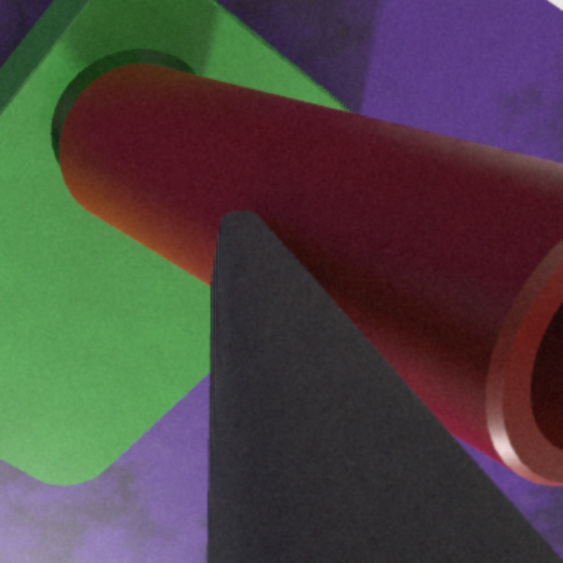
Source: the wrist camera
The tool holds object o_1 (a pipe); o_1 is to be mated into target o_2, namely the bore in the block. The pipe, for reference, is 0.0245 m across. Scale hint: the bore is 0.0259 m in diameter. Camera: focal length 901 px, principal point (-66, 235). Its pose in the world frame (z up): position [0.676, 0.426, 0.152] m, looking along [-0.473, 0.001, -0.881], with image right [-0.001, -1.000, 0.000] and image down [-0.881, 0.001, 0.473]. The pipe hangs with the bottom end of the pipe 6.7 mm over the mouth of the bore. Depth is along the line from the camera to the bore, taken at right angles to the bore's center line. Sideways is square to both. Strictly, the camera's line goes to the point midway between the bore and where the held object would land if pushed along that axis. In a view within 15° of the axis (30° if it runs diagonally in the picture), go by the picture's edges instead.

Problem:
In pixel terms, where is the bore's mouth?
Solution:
(132, 128)
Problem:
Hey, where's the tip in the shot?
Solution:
(132, 144)
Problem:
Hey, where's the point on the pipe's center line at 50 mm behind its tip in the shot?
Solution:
(371, 244)
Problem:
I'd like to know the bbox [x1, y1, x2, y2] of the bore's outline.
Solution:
[50, 48, 213, 201]
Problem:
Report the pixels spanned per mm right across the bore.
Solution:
6.5
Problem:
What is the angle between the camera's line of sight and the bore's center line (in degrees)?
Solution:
25°
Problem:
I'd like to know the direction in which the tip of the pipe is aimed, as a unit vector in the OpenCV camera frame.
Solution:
[-0.29, -0.30, 0.91]
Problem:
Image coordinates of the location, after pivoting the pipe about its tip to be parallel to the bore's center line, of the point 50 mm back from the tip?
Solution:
(225, 329)
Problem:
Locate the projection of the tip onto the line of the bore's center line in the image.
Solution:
(140, 144)
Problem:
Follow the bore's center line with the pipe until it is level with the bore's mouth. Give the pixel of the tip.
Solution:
(124, 128)
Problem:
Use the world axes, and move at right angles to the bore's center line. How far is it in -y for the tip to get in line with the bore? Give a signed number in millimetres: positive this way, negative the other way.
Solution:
1.2
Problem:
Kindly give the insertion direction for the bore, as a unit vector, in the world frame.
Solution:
[0.00, 0.00, -1.00]
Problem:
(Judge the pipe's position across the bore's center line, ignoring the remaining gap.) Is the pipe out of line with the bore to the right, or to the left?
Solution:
left
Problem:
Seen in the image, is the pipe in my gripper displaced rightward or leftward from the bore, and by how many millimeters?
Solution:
Leftward, 1.0 mm
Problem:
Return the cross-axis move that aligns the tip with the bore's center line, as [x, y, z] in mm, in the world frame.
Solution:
[0.0, -1.2, 0.0]
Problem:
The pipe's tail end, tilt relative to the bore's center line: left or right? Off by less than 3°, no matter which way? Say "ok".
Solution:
Right
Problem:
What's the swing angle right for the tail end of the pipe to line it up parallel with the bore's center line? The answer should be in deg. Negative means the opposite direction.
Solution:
-20
